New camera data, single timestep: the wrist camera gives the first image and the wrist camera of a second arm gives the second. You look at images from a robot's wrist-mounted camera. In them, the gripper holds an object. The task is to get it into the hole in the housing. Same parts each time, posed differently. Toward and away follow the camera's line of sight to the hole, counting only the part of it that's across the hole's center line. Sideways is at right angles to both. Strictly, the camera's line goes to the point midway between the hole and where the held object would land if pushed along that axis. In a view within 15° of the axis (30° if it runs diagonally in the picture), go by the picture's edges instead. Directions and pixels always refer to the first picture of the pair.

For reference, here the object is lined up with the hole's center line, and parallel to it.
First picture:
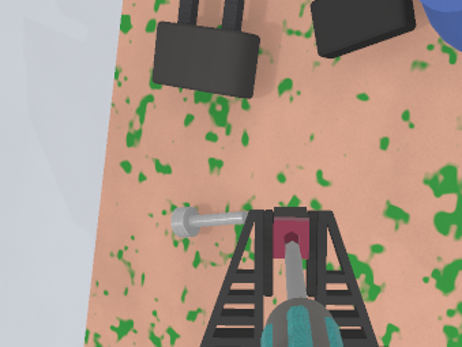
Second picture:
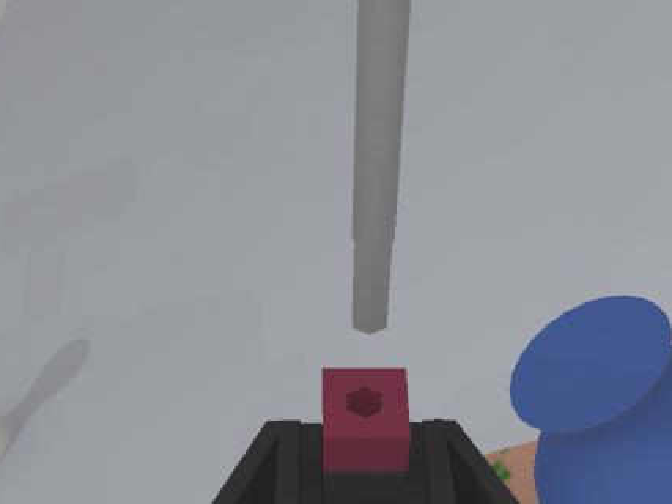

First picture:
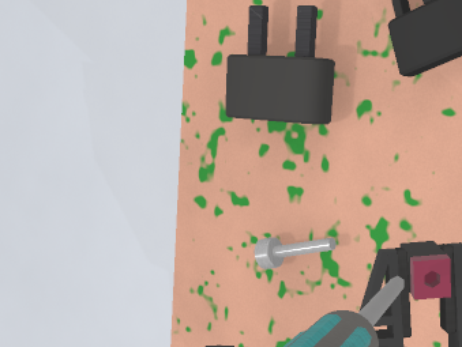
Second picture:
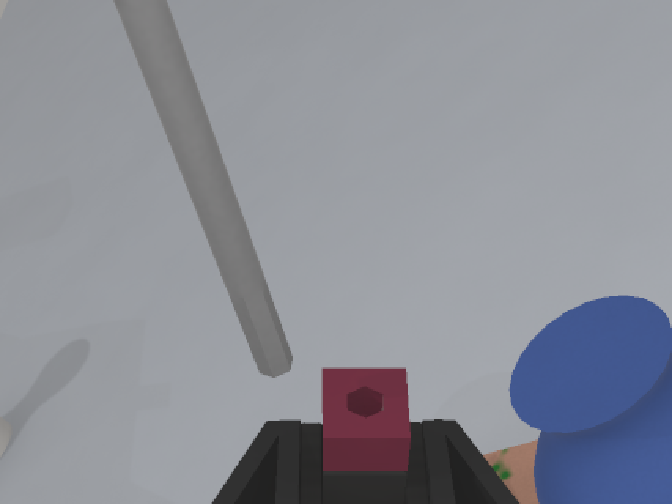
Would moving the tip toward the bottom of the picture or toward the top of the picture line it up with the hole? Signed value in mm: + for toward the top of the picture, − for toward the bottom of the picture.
0

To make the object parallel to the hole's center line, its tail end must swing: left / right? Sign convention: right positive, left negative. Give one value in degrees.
+14.2
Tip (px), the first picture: (397, 283)
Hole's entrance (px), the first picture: (432, 279)
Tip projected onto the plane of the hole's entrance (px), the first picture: (395, 279)

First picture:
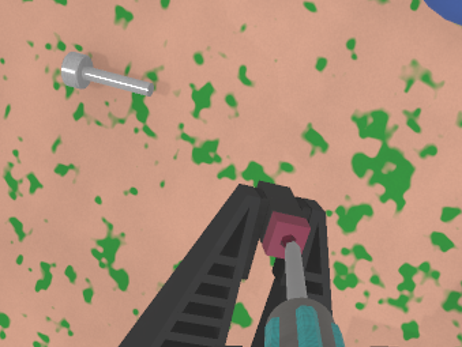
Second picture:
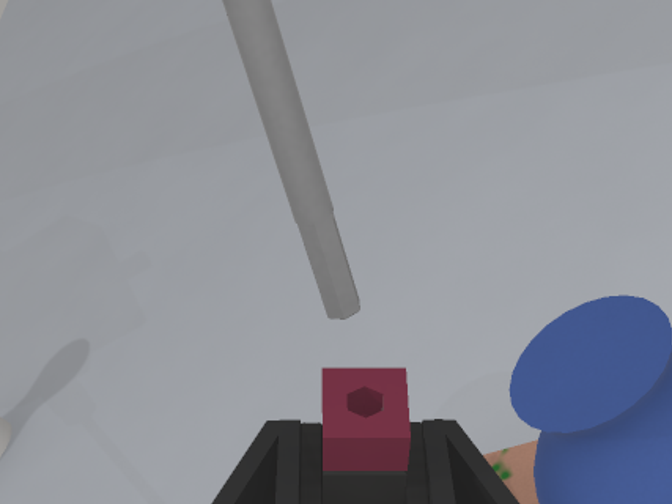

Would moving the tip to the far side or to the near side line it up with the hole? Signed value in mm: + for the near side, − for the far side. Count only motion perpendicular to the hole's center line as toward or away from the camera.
-4

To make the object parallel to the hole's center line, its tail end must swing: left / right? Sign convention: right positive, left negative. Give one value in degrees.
+3.5
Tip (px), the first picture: (292, 248)
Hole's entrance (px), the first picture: (288, 241)
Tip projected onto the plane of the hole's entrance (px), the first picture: (283, 229)

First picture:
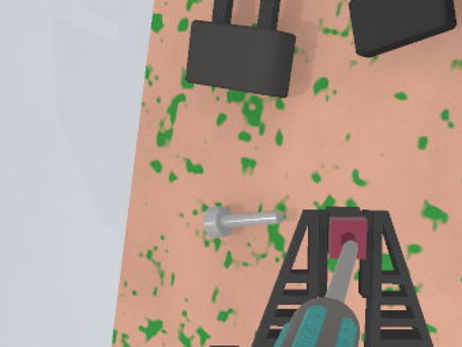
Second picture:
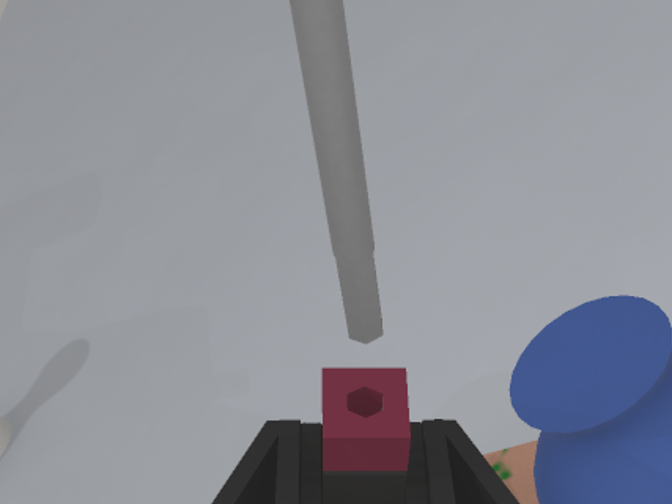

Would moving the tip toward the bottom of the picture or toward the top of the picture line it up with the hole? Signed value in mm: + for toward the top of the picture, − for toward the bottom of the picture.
0

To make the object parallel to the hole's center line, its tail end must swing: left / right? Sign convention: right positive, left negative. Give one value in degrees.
+7.8
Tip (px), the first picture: (350, 247)
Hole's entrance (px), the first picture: (348, 239)
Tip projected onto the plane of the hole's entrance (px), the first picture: (347, 239)

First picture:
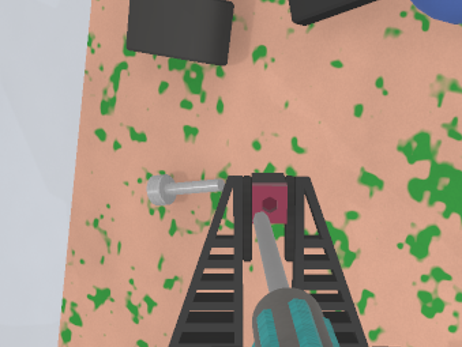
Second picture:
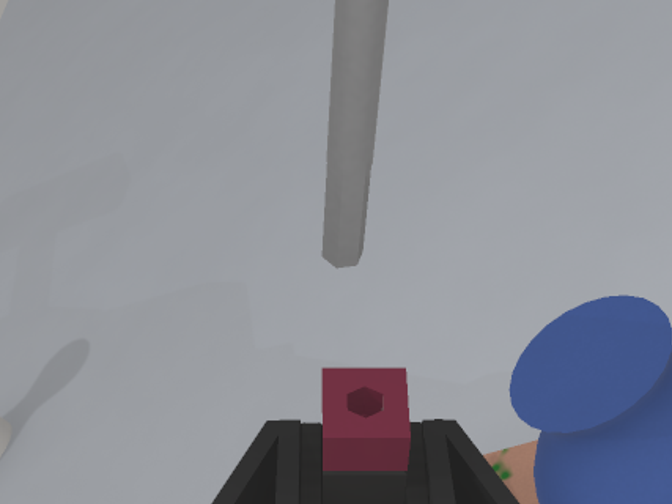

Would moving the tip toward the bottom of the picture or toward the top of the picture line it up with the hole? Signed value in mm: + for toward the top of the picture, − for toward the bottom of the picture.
0

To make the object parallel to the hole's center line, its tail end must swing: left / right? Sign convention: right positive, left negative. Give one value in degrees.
-2.4
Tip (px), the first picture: (260, 218)
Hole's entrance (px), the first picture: (269, 205)
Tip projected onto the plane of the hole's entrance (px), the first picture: (259, 204)

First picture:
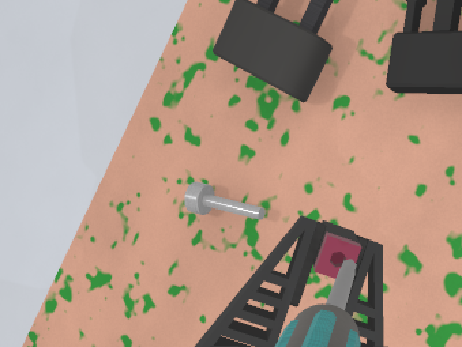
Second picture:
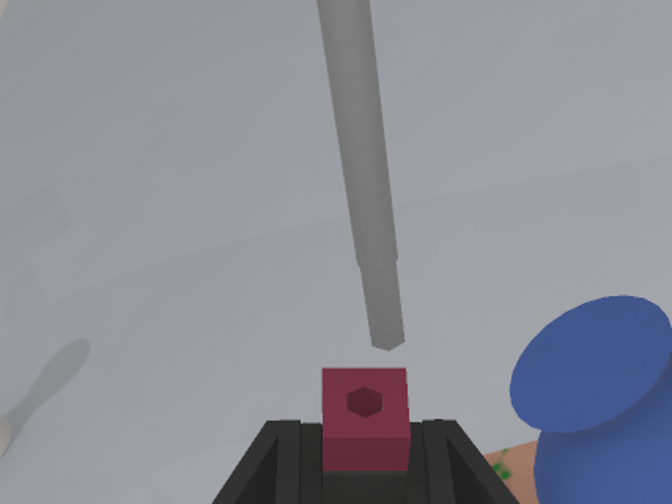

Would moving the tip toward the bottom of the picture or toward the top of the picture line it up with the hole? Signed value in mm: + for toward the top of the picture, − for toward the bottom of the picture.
0

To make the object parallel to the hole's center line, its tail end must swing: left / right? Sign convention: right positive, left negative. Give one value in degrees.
+7.6
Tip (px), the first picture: (349, 266)
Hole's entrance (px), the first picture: (338, 259)
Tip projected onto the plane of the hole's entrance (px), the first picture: (346, 259)
